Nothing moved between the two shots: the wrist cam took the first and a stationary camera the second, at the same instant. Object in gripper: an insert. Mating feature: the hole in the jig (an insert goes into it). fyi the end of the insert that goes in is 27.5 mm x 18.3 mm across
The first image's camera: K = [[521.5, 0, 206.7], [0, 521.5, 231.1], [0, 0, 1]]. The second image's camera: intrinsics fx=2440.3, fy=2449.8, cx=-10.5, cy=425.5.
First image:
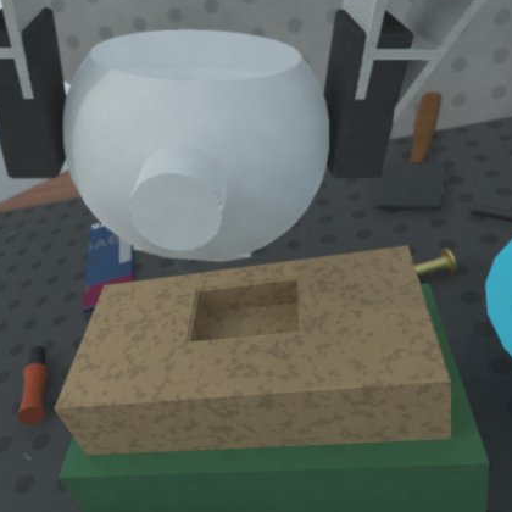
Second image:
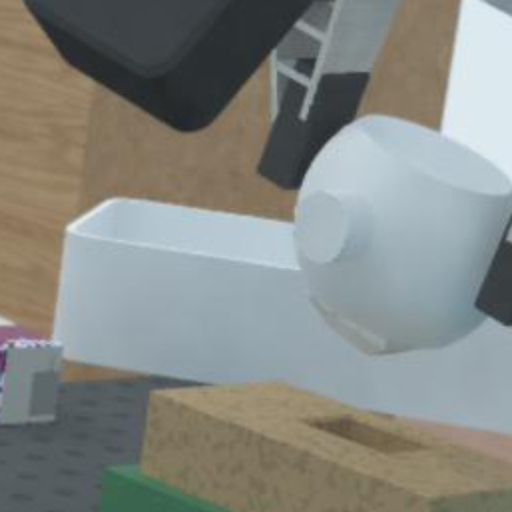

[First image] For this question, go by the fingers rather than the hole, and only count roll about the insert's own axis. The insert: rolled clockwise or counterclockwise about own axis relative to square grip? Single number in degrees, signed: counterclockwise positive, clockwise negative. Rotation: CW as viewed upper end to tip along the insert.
-7
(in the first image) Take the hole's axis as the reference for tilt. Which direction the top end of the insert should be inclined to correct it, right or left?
It should be inclined to the left.
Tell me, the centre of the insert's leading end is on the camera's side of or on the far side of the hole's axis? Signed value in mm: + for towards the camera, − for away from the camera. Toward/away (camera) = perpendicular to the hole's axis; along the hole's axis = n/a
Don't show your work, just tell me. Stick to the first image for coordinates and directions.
-3.9
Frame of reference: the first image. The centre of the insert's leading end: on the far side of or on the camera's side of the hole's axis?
Far side
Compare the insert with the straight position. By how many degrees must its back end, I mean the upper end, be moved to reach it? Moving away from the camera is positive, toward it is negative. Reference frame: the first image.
+5°
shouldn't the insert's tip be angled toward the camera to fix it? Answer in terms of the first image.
yes
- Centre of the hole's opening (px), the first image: (244, 307)
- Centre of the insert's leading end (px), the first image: (196, 248)
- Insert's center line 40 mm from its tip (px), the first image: (195, 98)
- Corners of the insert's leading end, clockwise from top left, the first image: (172, 236), (223, 239), (221, 261), (167, 257)
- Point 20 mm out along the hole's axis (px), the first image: (226, 249)
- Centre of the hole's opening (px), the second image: (368, 433)
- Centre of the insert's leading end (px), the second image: (361, 340)
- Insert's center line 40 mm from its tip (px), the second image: (421, 191)
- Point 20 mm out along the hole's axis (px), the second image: (381, 351)
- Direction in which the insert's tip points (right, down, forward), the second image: [-0.28, 0.85, 0.43]
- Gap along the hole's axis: 20.6 mm
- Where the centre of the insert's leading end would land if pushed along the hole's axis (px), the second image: (348, 423)
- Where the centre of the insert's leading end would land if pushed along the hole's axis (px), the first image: (216, 306)
